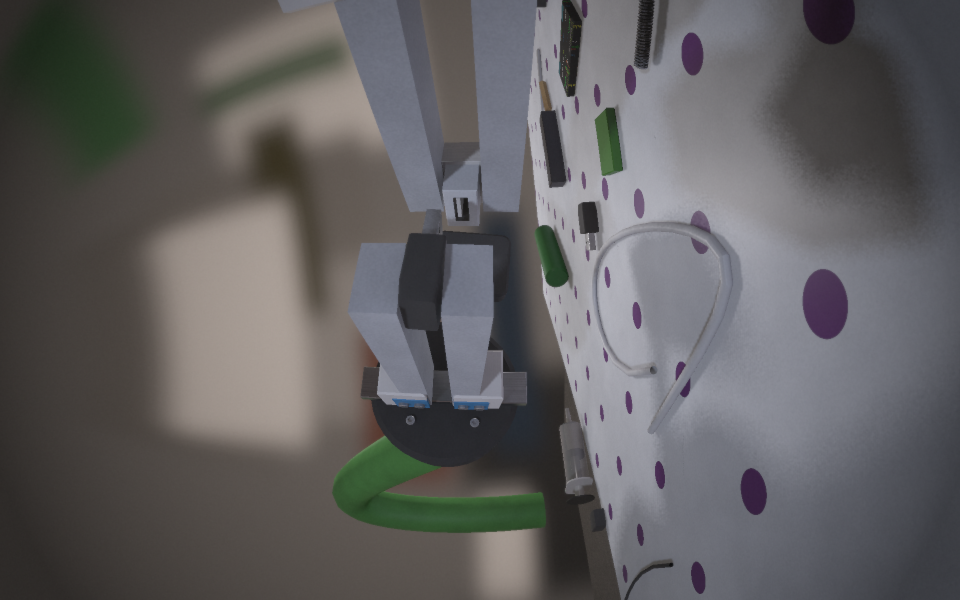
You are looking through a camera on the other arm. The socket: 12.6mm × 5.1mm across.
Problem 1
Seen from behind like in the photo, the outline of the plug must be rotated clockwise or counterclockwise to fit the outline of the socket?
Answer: counterclockwise
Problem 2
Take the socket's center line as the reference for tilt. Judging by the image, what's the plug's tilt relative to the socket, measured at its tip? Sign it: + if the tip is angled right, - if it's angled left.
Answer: 2°
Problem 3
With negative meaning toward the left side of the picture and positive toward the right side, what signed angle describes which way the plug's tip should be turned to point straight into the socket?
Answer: -2°
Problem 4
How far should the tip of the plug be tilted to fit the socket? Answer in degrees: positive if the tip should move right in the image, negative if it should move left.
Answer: -2°
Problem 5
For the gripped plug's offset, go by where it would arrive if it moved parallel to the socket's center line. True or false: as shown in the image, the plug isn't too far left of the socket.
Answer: False
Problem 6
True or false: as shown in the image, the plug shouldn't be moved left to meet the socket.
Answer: True
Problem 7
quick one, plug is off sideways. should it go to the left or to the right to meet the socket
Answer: to the right
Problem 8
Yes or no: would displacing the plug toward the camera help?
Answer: No
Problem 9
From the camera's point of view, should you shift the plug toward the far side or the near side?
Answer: The far side
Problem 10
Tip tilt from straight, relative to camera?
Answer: 4° away from the camera.
